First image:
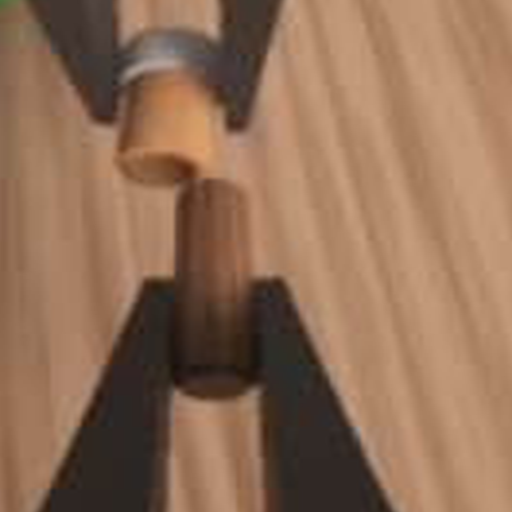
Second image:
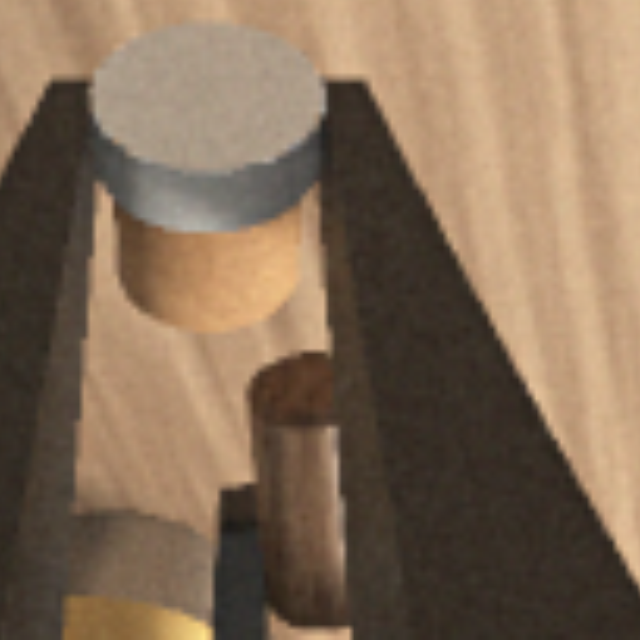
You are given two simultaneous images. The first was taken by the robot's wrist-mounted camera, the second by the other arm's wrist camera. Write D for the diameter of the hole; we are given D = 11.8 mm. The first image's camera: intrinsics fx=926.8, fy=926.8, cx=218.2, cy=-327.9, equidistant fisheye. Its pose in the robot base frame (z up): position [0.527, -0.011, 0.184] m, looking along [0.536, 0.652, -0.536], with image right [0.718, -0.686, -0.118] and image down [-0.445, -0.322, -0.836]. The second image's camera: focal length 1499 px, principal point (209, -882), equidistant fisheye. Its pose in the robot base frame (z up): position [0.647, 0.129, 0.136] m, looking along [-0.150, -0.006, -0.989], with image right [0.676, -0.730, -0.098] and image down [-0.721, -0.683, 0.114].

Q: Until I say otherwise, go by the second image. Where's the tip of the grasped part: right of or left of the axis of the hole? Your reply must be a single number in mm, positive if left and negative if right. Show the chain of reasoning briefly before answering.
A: Tip at (309, 381), hole at (207, 269)
Gap along the axis ≈ 8.0 mm
Pushed straight in, it lands at (312, 332)
Its miss has a component of 107.2 px right
Scale that way ≈ 11.46 px/mm
Offset = 107.2 / 11.46 = 9.4 mm
Answer: -9.4

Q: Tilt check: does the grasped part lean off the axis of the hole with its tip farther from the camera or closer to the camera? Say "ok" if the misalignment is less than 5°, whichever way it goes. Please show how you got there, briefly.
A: Tip at (309, 381)
30 mm back along its center line: (323, 576)
If it were straight, that would be at (297, 533)
The difference has a component of 46.8 px closer to the camera
At about 7.57 px/mm, that's 46.8 / 7.57 = 6.2 mm
Its rear end leans asin(6.2 / 30) = 12° that way, so its tip points farther from the camera
Answer: farther

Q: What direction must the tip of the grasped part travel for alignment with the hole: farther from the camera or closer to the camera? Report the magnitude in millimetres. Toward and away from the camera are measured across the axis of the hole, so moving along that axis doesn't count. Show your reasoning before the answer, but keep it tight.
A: The second image: tip at (309, 381), hole at (207, 269)
The first image: tip at (212, 195), hole at (162, 170)
Let g be the gap along the axis, d the offset away from the second image's camera, and s the offset to the right in the second image
s ≈ 9.4 mm
In the second image it looks 11.3 mm out along the axis: 0.64 g - 0.76 d + 0.04 s = 11.3
In the first image it looks 3.1 mm out along the axis: 0.9 g + 0.44 d - 0.07 s = 3.1
Solving: g = 7.9 mm, d = -7.7 mm
Answer: farther, 7.7 mm

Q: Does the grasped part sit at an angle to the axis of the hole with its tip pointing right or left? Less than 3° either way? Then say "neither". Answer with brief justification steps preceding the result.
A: Tip at (309, 381)
30 mm back along its center line: (323, 576)
If it were straight, that would be at (297, 533)
The difference has a component of 25.4 px right
At about 10.15 px/mm, that's 25.4 / 10.15 = 2.5 mm
Its rear end leans asin(2.5 / 30) = 5° that way, so its tip points left
Answer: left
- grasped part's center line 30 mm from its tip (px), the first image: (214, 362)
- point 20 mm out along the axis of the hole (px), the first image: (150, 279)
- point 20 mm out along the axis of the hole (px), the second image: (207, 387)
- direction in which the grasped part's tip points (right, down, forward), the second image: [-0.07, -0.99, 0.11]
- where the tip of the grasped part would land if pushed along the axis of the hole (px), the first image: (216, 151)

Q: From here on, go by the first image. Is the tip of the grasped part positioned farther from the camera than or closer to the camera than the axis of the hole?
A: closer
